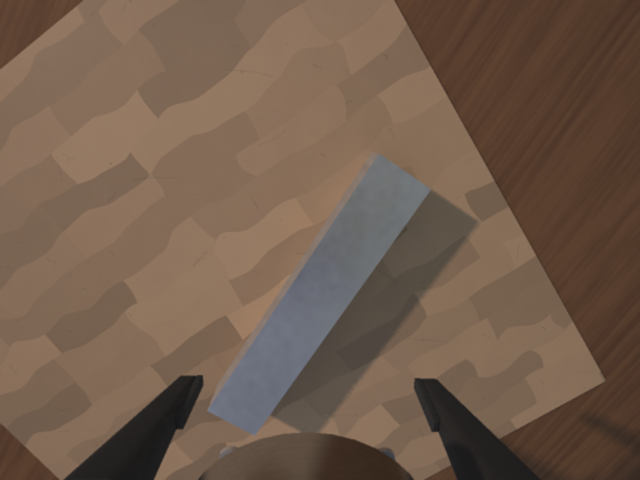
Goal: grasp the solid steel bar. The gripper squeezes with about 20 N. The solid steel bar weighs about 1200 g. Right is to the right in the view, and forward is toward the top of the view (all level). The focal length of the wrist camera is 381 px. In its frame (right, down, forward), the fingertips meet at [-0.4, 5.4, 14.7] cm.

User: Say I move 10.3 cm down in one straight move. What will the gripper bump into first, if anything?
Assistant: The table

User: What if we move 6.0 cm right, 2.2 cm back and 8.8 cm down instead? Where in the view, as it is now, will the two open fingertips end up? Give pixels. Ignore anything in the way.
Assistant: [342, 325] and [471, 327]

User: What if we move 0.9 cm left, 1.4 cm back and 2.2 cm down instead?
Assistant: [200, 378] and [380, 380]

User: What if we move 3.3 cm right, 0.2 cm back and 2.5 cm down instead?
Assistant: [292, 350] and [471, 352]

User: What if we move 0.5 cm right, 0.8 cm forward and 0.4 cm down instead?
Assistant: [218, 354] and [425, 357]
